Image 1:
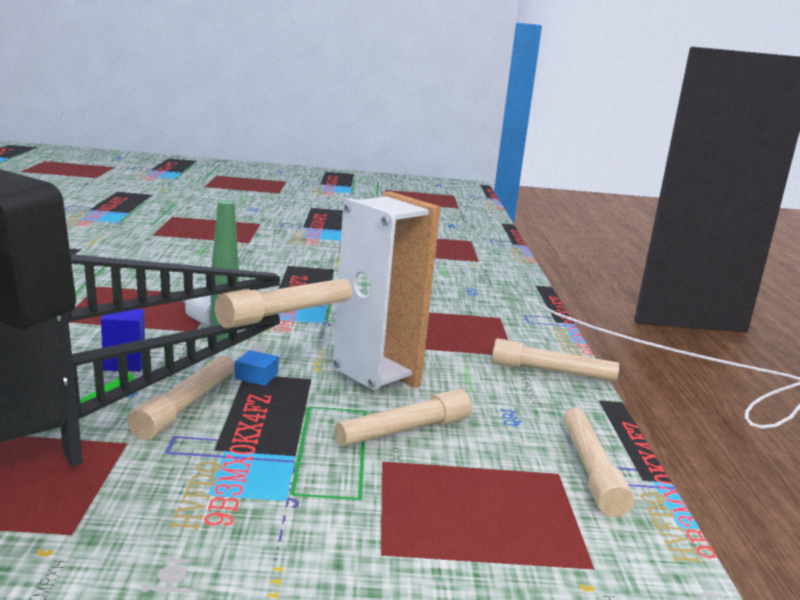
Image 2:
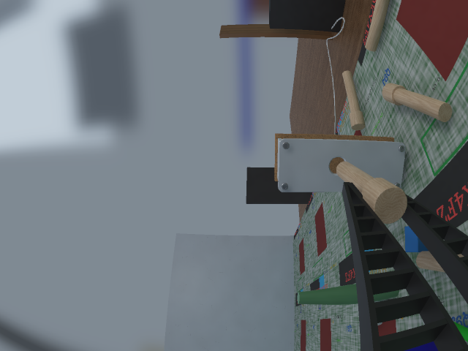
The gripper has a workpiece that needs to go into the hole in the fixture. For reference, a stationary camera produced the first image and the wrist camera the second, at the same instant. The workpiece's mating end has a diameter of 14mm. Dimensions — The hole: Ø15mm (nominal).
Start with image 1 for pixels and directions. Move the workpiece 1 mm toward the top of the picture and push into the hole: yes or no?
No. Tilt the workpiece's tail end 2.0° toward the bottom of the picture and 3.7° further from the camera, pivoting on its tip. Then make that move, and push it straight in.
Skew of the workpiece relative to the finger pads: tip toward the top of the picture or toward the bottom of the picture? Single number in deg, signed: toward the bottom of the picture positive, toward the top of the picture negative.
5.7
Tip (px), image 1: [344, 289]
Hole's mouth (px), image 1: [362, 284]
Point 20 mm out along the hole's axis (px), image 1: [338, 290]
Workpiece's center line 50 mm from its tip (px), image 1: [281, 300]
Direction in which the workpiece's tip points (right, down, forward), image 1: [0.68, -0.13, 0.72]
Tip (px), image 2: [344, 169]
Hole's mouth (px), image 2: [338, 165]
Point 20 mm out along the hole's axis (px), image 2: [345, 171]
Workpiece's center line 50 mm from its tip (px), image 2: [365, 185]
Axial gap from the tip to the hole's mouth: 15 mm
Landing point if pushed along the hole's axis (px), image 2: [338, 165]
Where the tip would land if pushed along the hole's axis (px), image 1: [362, 285]
